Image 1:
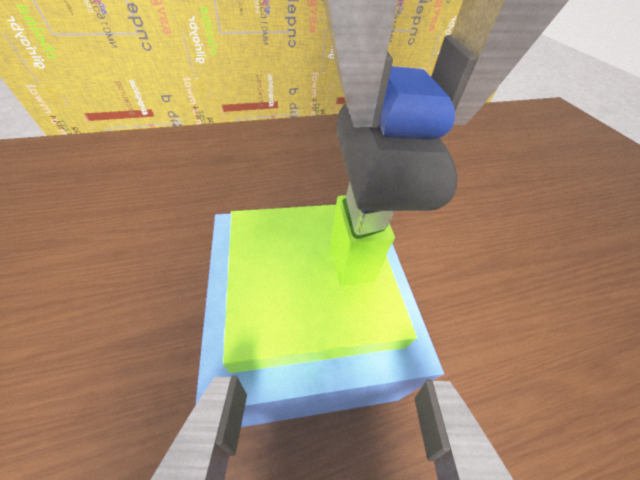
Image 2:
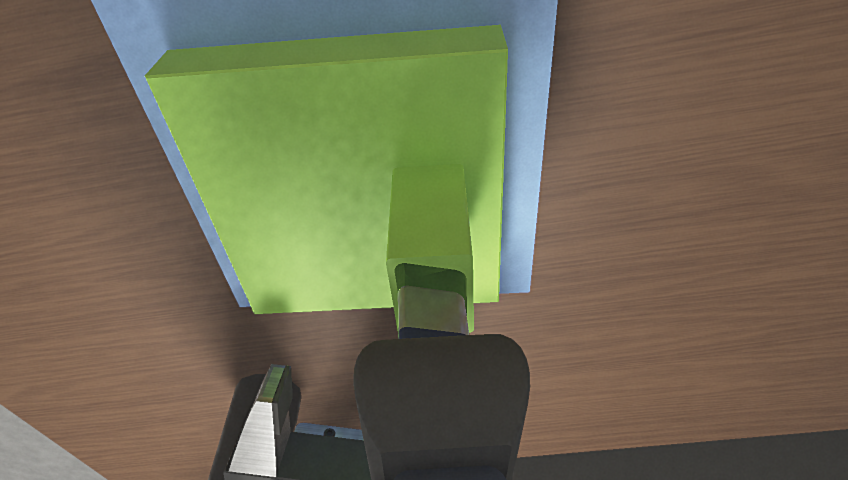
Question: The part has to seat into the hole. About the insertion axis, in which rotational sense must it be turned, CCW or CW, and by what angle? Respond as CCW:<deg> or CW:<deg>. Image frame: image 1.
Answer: CCW:3
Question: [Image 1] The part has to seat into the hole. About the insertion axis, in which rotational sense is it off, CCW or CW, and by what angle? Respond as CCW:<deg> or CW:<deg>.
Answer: CW:3
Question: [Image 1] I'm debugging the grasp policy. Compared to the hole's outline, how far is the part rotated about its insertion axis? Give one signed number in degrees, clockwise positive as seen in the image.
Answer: 3°
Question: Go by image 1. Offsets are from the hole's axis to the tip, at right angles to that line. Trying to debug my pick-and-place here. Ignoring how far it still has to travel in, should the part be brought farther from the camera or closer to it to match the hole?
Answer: Farther
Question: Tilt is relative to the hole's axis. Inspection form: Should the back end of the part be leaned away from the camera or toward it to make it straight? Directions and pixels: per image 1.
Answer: The back end should be leaned 2° toward the camera.
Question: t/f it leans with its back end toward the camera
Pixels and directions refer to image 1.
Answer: false
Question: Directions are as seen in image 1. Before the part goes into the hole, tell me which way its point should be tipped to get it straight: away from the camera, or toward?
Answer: Away
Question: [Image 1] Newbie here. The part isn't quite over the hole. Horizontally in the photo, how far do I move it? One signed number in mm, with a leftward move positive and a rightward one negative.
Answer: +0.7 mm
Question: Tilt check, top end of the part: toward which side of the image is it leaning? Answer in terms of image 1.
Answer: Right
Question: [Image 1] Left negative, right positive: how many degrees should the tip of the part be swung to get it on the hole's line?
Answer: 2°
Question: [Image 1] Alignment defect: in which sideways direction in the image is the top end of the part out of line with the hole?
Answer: Right
